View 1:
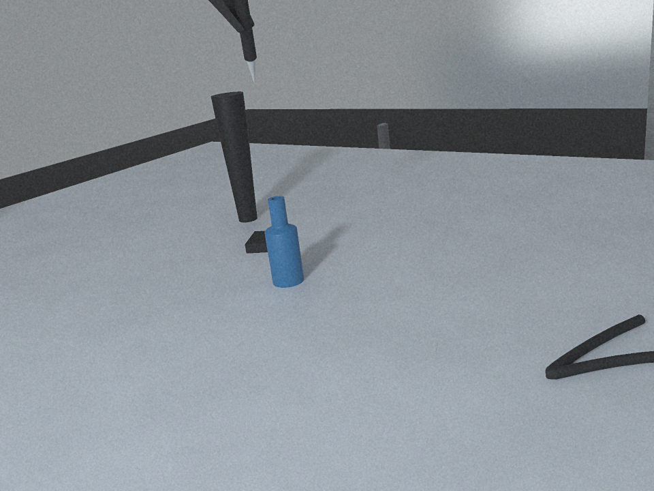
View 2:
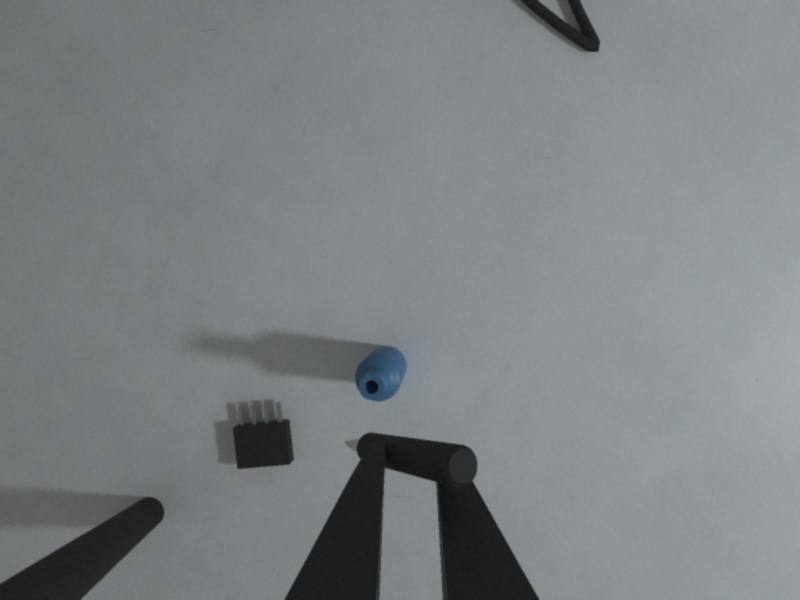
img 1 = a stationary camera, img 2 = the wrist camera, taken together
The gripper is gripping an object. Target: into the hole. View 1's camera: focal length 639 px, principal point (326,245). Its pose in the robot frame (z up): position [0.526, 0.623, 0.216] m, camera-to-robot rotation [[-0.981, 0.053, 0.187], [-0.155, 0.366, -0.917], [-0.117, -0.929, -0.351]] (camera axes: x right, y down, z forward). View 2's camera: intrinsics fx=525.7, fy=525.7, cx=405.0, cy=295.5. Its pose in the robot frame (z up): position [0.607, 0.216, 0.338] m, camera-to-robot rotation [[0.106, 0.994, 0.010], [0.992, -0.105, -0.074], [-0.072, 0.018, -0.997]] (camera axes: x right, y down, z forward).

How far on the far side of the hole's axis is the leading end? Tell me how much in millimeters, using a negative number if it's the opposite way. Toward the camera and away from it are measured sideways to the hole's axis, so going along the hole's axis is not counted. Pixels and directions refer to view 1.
-3
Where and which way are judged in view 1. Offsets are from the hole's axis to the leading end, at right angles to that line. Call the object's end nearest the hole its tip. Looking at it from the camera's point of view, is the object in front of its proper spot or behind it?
front
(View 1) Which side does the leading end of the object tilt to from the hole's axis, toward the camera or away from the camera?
Away
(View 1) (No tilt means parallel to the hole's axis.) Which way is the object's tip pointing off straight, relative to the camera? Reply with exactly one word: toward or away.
away
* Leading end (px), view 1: (254,82)
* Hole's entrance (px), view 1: (276,198)
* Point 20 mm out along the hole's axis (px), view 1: (272,172)
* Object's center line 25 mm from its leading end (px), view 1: (249,52)
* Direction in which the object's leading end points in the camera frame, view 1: [0.04, 0.60, 0.80]
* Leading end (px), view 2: (345,442)
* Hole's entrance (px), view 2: (371,387)
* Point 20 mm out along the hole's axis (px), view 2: (365,395)
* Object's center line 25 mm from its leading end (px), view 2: (376,448)
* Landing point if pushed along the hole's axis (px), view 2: (378,390)
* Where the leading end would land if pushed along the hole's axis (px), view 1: (272,200)
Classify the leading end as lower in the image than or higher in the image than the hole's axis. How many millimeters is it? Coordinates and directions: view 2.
1 mm lower
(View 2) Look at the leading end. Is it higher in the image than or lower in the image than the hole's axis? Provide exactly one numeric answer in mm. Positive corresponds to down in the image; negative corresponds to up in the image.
1
